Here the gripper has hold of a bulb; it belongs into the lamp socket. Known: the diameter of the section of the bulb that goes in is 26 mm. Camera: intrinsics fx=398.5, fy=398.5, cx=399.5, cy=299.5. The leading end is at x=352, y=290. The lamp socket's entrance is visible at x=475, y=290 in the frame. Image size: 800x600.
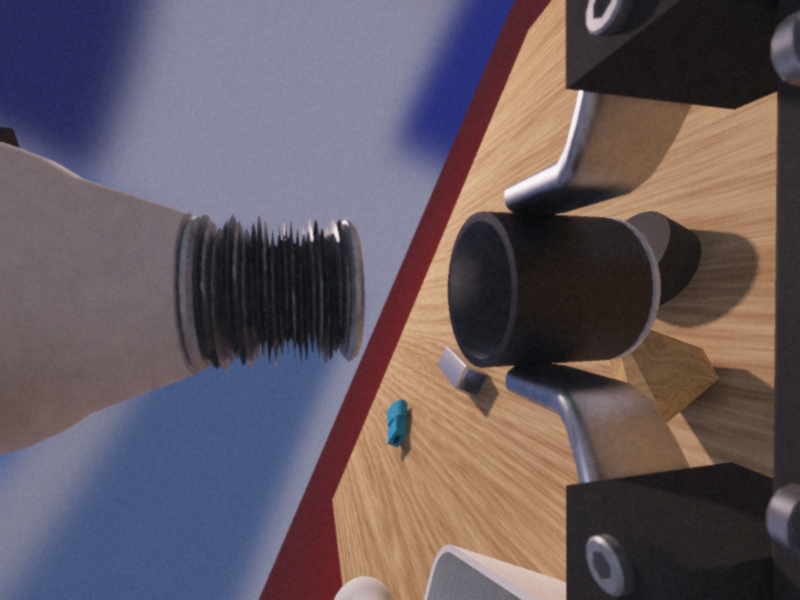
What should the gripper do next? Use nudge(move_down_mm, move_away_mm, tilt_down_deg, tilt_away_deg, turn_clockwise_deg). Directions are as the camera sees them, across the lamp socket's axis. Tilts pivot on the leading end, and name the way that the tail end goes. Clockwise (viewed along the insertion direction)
nudge(0.0, 0.0, -1, 1, 0)
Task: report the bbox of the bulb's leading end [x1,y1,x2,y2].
[343, 225, 364, 355]
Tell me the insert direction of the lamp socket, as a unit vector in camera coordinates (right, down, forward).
[0.97, -0.01, 0.25]
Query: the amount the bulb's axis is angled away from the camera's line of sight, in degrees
80.9 degrees
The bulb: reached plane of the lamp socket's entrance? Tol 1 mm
No
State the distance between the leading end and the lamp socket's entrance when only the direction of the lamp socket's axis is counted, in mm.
24.4 mm
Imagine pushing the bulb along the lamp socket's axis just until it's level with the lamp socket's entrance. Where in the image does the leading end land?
x=475, y=289
